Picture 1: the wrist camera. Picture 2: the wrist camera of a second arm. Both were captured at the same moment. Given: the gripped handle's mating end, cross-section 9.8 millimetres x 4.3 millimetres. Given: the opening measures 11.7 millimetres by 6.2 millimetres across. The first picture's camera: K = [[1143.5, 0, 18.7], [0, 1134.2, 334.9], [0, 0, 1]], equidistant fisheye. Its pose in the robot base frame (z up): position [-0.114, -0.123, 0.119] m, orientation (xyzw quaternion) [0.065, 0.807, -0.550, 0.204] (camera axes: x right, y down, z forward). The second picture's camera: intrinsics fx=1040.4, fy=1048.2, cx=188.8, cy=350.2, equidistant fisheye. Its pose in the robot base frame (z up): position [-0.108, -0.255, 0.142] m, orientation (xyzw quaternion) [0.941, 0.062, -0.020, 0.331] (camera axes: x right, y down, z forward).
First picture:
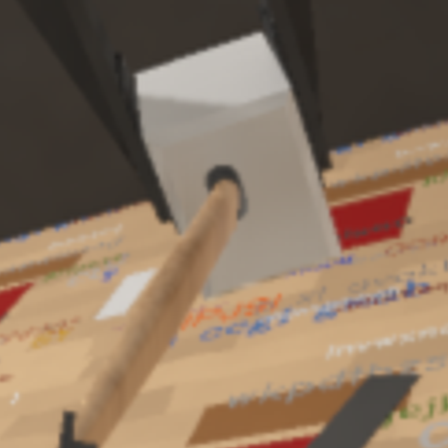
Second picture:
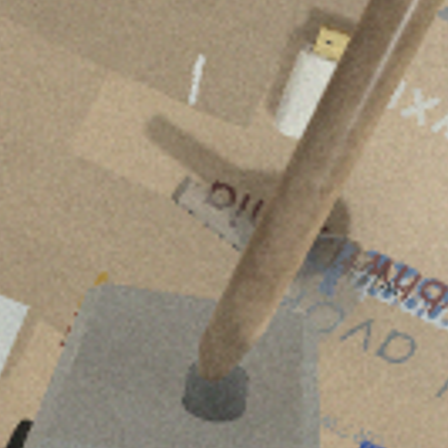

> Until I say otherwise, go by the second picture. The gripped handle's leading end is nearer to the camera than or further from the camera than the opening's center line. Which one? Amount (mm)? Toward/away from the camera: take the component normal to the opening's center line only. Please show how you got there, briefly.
The second picture: leading end at x=217, y=364, opening at x=216, y=388
The first picture: leading end at x=230, y=199, opening at x=227, y=193
Let g be the gap along the axis, d the offset away from the second picture's camera, and s the offset to the right in the second picture
s ≈ -0.2 mm
In the second picture it looks 2.4 mm out along the axis: 0.85 g + 0.53 d = 2.4
In the first picture it looks 1.2 mm out along the axis: 0.41 g + 0.91 d + 0.07 s = 1.2
Solving: g = 2.8 mm, d = 0.1 mm
Answer: further, 0.1 mm
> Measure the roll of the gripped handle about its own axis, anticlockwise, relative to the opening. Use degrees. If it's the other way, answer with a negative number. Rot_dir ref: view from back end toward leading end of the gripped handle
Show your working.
Across its leading end, its midline runs from x=206, y=356 to x=228, y=371
Matched to the opening, that would run from x=205, y=359 to x=229, y=368
So it's rolled about 20° clockwise
Answer: -20
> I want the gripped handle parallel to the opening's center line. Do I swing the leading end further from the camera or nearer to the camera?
nearer
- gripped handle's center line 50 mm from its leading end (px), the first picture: x=160, y=315
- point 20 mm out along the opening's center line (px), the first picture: x=239, y=241
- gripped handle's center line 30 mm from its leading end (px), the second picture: x=350, y=110
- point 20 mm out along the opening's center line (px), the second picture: x=244, y=202
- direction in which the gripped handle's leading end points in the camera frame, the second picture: [-0.35, 0.70, 0.63]
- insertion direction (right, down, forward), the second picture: [-0.11, 0.86, 0.51]
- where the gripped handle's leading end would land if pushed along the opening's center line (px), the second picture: x=213, y=388
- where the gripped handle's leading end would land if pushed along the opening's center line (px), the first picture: x=228, y=193
